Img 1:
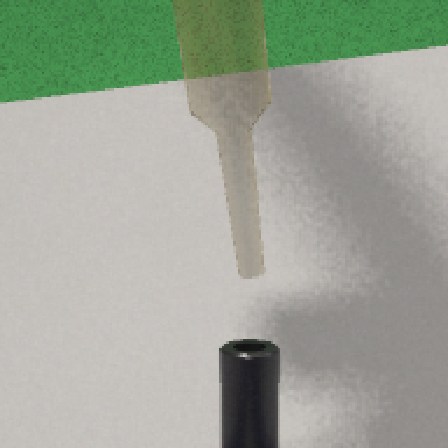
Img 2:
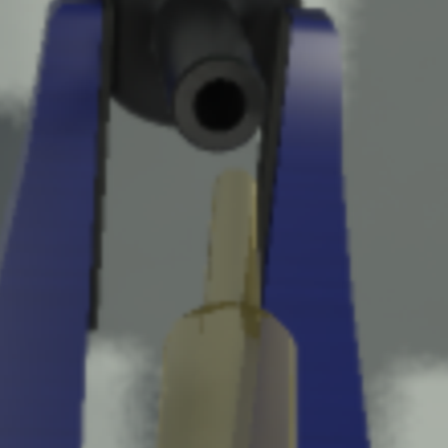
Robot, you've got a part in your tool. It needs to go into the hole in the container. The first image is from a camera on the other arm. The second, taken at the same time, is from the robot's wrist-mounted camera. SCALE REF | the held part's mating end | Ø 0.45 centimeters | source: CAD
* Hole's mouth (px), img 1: [249, 346]
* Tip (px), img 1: [251, 272]
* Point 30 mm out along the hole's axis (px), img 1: [249, 128]
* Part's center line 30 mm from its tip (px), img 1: [222, 39]
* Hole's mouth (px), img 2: [219, 105]
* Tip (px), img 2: [235, 186]
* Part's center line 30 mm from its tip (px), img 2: [227, 421]
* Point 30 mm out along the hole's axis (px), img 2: [265, 241]
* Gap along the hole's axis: 11 mm
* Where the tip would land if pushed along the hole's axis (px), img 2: [219, 138]
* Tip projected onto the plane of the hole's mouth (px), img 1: [251, 352]
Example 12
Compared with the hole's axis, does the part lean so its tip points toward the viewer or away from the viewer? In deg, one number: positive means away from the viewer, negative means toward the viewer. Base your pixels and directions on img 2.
-10
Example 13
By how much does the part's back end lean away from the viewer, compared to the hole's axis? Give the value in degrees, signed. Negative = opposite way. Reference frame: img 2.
10
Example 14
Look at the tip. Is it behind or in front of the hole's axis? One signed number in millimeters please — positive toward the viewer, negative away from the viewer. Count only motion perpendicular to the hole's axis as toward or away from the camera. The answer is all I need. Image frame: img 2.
-3
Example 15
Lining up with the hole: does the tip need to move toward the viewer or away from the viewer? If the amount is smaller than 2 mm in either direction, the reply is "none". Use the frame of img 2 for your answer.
Toward
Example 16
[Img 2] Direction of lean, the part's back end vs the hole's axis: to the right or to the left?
Left
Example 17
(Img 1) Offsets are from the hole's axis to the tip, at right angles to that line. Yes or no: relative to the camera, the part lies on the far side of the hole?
No
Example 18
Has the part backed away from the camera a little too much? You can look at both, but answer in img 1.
No
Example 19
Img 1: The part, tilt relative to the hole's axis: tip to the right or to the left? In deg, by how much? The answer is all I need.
Right, 7°
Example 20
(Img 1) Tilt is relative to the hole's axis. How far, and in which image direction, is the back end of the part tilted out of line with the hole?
7° to the left
